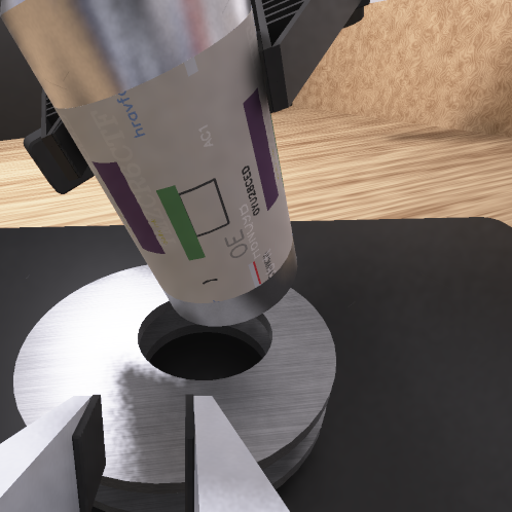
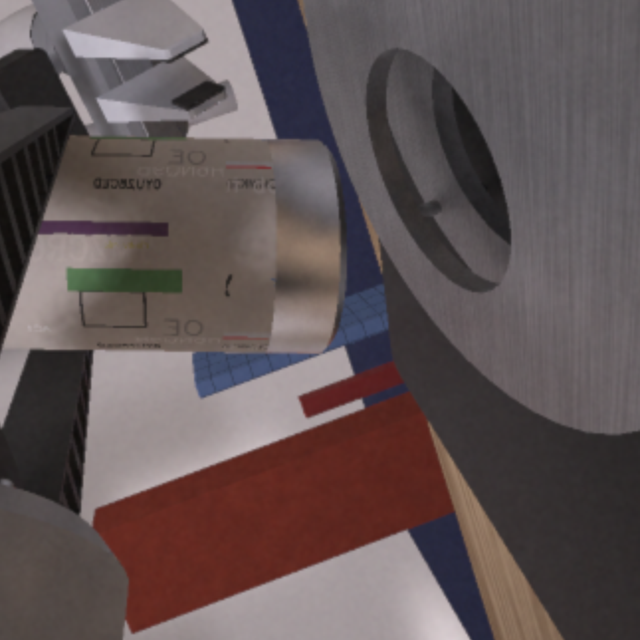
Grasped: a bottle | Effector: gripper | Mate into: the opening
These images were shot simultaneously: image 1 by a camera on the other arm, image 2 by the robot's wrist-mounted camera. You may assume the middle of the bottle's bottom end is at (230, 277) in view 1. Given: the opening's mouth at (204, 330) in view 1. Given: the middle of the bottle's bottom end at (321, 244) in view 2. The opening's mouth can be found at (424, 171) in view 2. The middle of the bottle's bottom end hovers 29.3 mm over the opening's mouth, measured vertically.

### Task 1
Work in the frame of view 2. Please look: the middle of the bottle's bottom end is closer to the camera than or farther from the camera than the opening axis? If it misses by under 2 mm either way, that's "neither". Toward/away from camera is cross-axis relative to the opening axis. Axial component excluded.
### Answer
Farther
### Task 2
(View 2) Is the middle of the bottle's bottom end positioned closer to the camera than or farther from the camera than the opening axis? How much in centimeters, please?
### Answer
Farther, 0.9 cm
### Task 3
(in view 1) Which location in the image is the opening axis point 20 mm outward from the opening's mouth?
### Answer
(202, 295)
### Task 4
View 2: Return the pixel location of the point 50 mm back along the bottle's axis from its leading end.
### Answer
(130, 241)
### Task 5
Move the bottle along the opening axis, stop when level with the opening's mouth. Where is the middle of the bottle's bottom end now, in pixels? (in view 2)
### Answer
(425, 206)
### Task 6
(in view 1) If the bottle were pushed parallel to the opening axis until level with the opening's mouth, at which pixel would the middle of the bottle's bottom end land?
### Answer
(229, 331)
